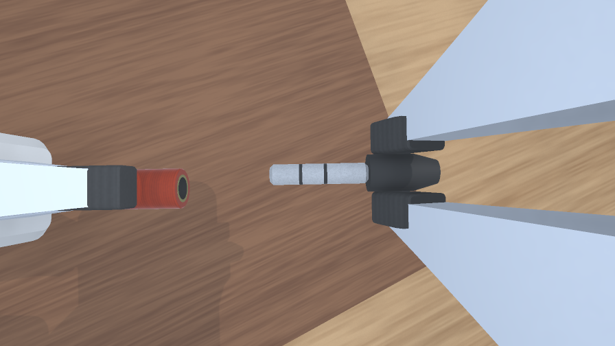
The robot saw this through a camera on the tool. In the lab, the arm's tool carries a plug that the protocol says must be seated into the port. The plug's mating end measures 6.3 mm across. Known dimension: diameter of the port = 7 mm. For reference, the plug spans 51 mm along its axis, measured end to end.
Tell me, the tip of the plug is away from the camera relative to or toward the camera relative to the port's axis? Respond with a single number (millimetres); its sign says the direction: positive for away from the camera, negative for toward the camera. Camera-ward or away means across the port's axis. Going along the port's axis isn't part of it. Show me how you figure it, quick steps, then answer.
Tip at (270, 174), port at (182, 188)
Gap along the axis ≈ 27.5 mm
Pushed straight in, it lands at (182, 176)
Its miss has a component of 0.3 px toward the camera
Scale that way ≈ 1.26 px/mm
Offset = 0.3 / 1.26 = 0.2 mm
=> -0.2
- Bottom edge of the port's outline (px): (182, 199)
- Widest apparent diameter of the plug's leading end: 14 px
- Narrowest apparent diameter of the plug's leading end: 2 px
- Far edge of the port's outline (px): (187, 188)
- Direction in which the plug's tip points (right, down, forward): [-1.00, 0.02, 0.02]
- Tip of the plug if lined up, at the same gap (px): (270, 186)
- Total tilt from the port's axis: 0°
